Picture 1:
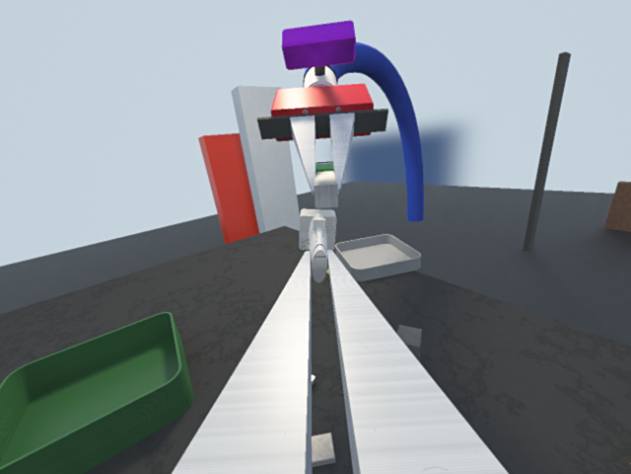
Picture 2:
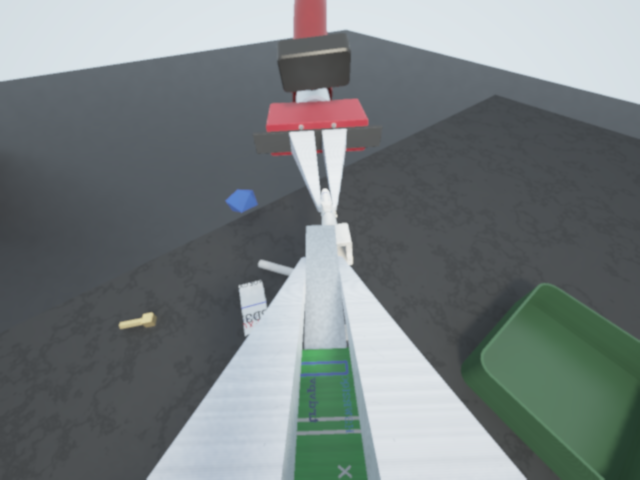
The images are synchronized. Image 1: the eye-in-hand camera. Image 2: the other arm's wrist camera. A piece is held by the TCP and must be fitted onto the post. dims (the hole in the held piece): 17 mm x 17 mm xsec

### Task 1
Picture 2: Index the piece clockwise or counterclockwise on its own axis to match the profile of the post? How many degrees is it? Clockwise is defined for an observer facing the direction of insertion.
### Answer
counterclockwise, 6°
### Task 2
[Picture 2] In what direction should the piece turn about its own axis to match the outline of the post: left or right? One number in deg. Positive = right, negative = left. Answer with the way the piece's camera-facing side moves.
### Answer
6
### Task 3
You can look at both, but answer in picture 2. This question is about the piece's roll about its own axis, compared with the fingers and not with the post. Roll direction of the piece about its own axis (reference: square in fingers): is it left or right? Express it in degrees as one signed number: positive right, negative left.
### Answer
-6
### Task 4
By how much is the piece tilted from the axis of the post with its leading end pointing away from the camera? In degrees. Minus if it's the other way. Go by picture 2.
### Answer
0
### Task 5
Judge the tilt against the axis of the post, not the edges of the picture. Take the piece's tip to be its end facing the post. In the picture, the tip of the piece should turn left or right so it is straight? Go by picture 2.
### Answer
left
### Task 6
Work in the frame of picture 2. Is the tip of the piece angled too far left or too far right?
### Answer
Too far right
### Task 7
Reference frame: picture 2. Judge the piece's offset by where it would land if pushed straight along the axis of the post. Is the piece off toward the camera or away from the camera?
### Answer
away from the camera
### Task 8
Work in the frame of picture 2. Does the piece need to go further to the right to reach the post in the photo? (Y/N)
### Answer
N
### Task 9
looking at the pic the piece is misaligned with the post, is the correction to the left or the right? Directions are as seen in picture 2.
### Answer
to the left
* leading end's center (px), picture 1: (317, 225)
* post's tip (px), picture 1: (326, 196)
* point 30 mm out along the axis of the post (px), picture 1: (327, 208)
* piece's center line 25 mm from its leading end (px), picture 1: (317, 239)
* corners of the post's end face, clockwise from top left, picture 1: (313, 185), (337, 184), (338, 207), (315, 208)
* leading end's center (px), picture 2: (333, 256)
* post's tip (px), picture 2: (321, 235)
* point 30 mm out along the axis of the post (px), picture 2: (319, 202)
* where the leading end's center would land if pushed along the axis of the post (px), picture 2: (333, 257)
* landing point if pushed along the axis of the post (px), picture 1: (317, 225)
